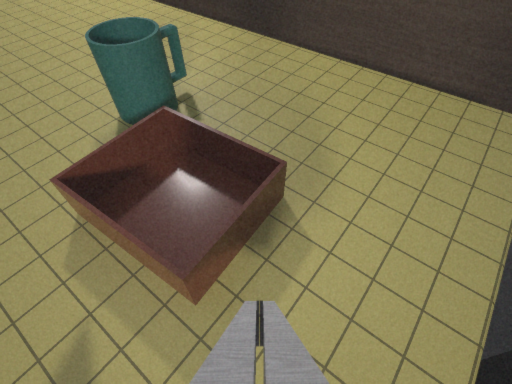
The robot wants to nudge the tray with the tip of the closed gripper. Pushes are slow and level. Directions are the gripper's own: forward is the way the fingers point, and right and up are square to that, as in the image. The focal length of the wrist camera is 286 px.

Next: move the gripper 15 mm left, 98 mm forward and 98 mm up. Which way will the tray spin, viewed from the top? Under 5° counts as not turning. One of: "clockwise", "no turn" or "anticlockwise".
anticlockwise
